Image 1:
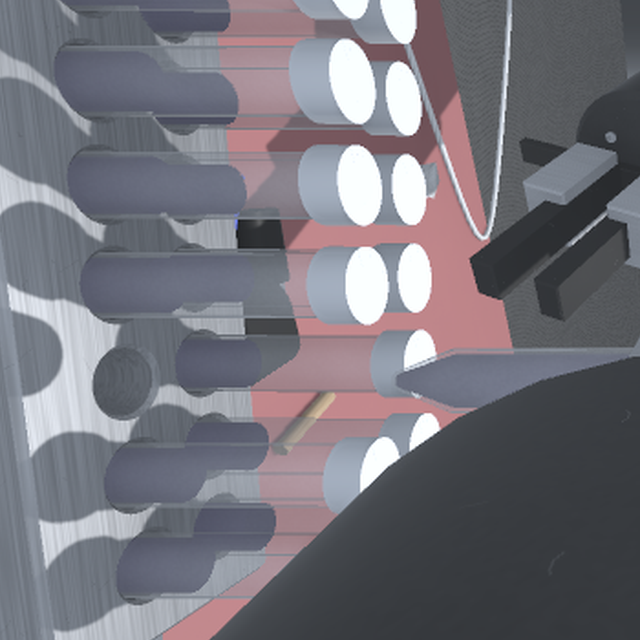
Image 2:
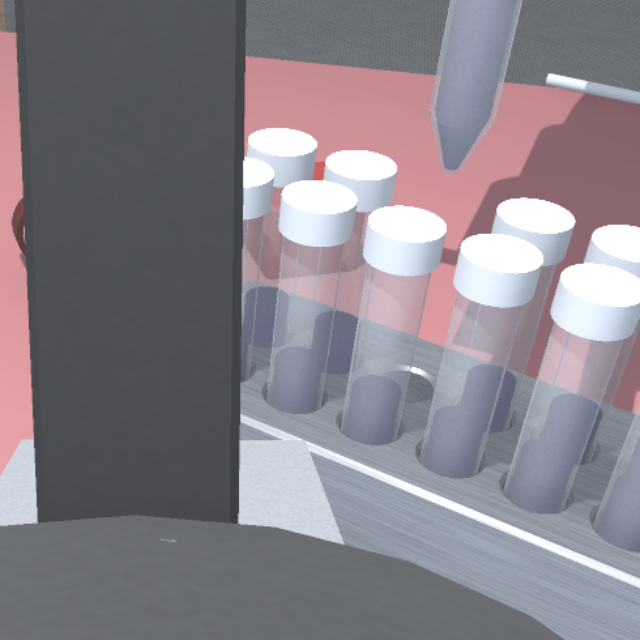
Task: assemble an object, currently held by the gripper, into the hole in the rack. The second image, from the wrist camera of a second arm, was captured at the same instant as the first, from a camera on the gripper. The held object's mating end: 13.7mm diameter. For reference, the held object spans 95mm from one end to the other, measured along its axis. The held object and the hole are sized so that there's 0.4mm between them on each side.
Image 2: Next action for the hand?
It's lined up and straight, so slide it straight in.
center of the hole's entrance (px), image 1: (128, 381)
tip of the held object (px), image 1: (395, 380)
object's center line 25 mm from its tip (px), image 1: (511, 380)
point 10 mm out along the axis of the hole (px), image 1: (174, 381)
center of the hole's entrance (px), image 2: (405, 383)
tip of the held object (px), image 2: (450, 171)
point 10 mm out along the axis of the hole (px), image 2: (412, 350)
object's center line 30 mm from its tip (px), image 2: (479, 30)
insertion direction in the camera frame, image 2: [-0.04, 0.77, 0.64]
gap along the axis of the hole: 57.2 mm
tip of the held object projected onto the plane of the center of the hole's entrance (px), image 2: (406, 384)
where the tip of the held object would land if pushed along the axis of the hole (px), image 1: (128, 380)
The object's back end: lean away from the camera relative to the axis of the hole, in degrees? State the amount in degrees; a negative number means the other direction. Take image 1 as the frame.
0
